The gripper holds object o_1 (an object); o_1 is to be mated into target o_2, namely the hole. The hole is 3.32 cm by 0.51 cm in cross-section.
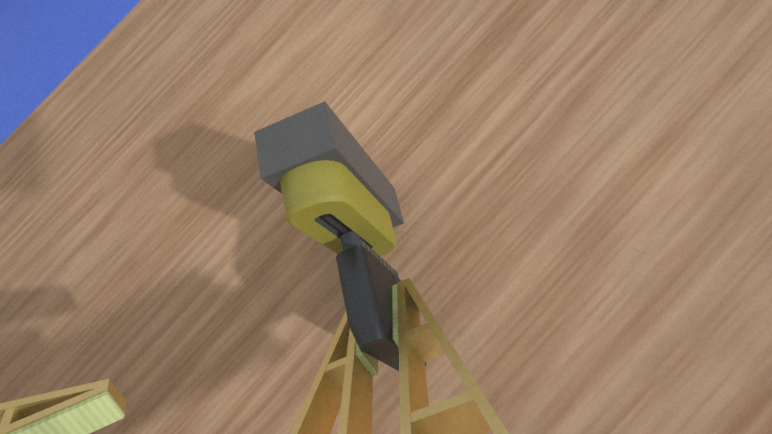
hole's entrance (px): [346, 234]
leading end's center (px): [370, 256]
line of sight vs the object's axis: 58°
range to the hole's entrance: 13.8 cm
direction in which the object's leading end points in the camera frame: [-0.22, -0.77, 0.60]
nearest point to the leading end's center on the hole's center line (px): [348, 245]
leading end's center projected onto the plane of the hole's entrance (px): [368, 246]

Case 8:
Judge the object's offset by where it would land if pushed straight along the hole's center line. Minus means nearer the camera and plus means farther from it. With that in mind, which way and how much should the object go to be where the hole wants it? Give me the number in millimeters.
-13 mm

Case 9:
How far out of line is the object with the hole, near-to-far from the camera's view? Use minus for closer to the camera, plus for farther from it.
+13 mm

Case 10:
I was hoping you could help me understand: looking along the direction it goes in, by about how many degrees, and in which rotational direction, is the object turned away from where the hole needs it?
4° counterclockwise

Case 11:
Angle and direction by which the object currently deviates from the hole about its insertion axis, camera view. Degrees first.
4° counterclockwise

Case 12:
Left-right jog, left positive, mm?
6 mm

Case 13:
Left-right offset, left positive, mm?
-6 mm

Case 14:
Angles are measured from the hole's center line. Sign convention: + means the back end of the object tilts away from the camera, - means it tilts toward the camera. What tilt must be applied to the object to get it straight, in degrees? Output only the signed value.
+12

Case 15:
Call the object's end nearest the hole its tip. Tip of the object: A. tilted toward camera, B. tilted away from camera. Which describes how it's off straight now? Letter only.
B
